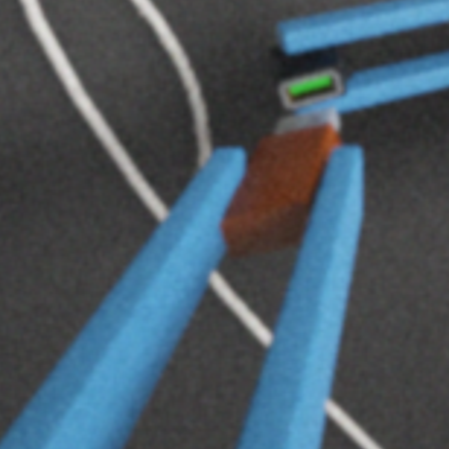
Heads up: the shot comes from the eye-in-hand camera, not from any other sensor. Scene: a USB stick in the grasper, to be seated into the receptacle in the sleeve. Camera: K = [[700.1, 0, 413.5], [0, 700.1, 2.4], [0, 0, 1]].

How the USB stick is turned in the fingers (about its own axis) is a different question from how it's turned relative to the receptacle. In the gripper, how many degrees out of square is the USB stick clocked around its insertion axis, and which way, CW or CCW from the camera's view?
14° CCW

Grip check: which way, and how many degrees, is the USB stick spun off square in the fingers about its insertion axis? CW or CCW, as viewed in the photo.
CCW 14°

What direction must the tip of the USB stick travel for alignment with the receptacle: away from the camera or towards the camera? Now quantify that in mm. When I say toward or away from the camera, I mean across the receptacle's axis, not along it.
Away, 0.1 mm

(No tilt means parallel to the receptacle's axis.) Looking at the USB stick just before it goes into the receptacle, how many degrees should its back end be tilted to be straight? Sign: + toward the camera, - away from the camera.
-2°

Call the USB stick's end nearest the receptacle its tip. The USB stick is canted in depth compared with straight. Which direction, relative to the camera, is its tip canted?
Away from the camera

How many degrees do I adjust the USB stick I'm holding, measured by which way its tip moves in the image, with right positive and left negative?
-8°

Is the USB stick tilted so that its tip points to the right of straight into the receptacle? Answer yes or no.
yes

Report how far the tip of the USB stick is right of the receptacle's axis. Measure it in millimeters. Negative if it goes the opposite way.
0.0
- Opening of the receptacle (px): (311, 89)
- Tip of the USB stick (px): (310, 121)
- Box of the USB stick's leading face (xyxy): [281, 105, 339, 137]
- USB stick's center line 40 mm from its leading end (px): (273, 218)
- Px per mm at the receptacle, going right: 4.2
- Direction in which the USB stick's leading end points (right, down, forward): [0.01, -0.23, 0.97]
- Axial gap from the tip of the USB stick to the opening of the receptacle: 18.2 mm
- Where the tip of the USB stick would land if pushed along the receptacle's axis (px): (311, 89)
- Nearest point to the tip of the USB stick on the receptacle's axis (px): (310, 122)
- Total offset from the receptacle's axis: 0.1 mm
